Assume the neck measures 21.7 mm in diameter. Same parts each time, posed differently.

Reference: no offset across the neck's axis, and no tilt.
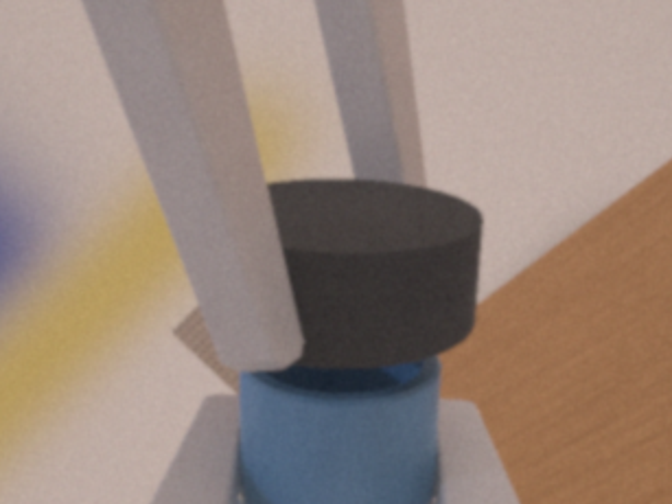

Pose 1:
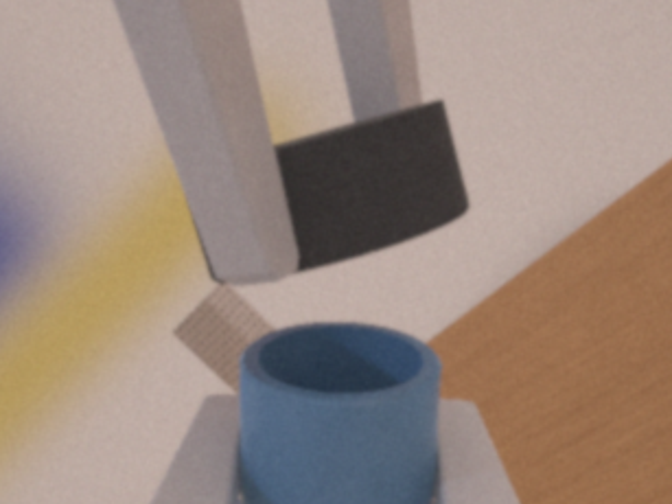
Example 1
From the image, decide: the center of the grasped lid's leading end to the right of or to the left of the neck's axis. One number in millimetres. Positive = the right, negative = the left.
0
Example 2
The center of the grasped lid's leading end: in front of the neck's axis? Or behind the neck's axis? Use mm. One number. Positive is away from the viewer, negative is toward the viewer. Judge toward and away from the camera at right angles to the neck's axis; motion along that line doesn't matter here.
2
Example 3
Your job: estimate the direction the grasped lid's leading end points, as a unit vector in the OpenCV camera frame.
[0.27, 0.94, 0.20]
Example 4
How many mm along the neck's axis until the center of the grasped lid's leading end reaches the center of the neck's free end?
12 mm

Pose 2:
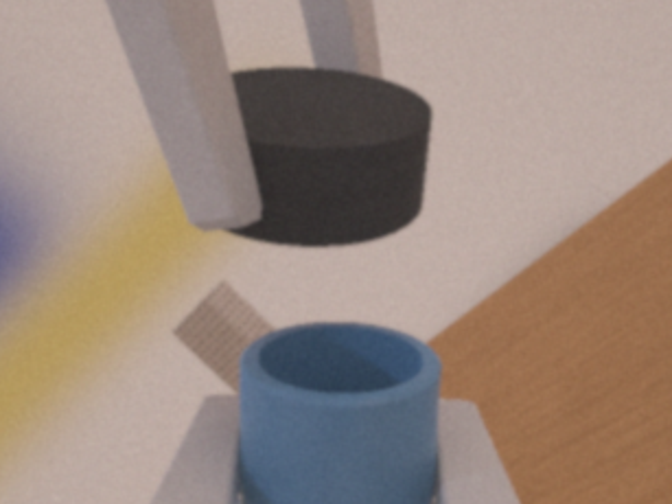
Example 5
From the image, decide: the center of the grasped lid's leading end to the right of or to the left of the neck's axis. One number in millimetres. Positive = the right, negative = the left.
-4
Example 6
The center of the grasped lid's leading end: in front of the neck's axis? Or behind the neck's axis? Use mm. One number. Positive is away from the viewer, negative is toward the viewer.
17
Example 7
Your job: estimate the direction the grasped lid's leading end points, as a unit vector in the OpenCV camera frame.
[-0.06, 0.86, 0.50]
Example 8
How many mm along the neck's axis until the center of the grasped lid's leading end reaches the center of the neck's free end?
13 mm

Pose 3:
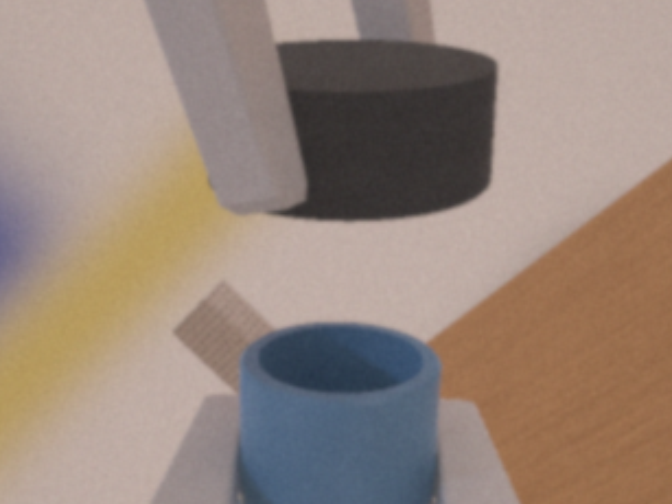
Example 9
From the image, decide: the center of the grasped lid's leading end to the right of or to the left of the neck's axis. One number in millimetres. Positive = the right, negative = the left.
0
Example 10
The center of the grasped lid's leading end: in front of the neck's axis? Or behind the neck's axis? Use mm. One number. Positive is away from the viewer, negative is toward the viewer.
0
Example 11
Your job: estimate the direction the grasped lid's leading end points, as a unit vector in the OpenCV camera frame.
[0.00, 0.91, 0.41]
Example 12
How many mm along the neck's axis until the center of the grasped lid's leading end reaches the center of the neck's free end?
20 mm

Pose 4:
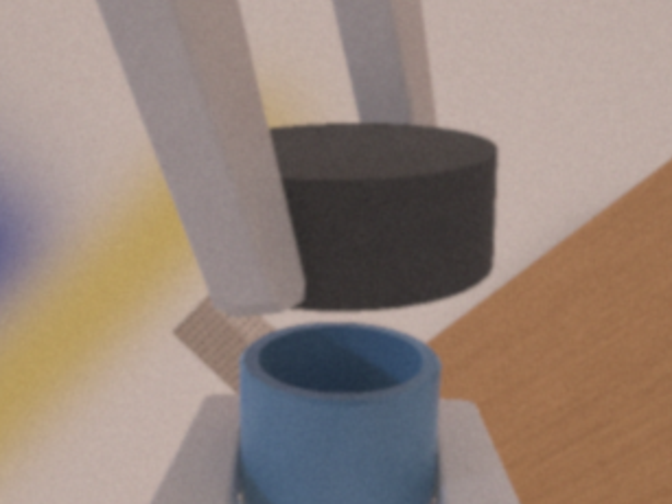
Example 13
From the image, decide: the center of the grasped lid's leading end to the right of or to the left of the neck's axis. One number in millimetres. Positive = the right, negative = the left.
0
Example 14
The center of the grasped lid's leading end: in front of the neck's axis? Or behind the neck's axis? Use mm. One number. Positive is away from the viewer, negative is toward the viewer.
-6
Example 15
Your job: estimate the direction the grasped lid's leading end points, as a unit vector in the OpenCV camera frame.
[0.02, 0.94, 0.35]
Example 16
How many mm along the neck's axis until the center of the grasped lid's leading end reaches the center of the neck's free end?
13 mm

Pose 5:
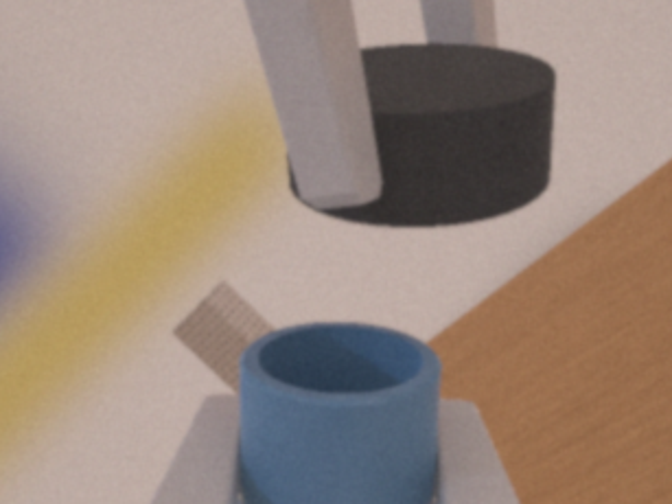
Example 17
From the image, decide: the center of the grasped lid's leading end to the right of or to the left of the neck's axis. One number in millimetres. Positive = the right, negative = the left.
8
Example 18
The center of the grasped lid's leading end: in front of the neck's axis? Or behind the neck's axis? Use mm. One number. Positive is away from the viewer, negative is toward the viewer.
8
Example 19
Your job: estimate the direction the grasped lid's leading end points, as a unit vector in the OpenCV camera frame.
[0.05, 0.88, 0.47]
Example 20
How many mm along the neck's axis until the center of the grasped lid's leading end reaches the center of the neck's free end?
18 mm

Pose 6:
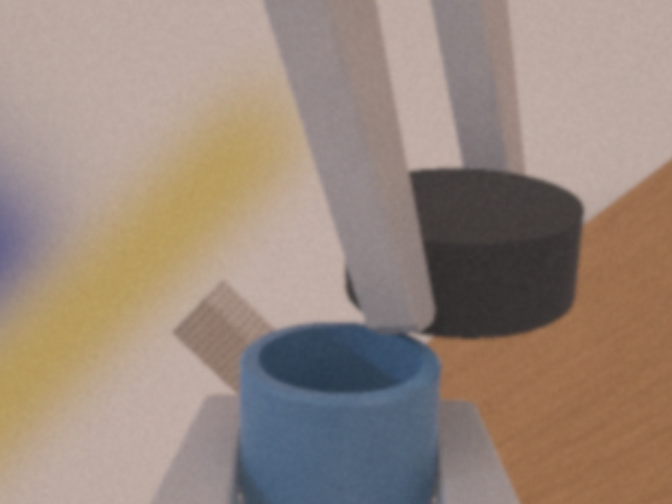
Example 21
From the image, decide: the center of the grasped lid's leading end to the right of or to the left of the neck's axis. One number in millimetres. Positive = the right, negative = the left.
13
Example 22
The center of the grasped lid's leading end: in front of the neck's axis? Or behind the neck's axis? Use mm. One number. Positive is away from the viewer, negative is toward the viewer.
18
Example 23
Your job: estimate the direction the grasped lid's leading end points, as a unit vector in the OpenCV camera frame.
[0.01, 0.91, 0.42]
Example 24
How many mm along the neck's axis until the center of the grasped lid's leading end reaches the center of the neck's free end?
2 mm

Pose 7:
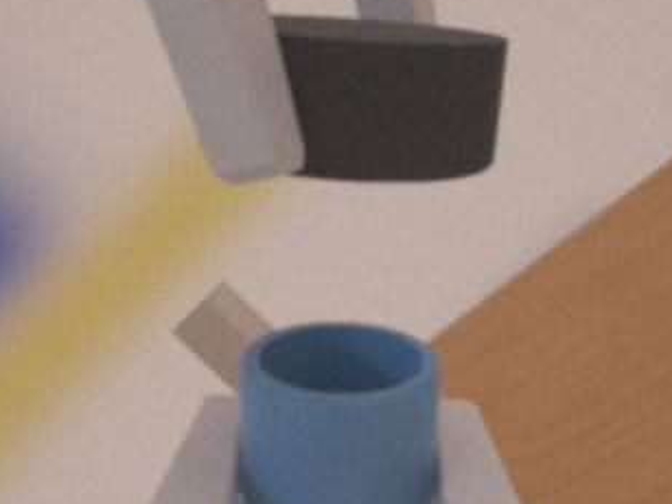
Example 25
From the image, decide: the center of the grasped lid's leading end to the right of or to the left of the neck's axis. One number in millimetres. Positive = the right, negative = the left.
0
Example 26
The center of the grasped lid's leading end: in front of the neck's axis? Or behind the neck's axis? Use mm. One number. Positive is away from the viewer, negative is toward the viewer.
-4
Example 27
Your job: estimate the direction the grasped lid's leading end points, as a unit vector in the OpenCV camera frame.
[-0.06, 0.94, 0.34]
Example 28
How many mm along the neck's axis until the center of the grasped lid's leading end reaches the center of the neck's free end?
23 mm
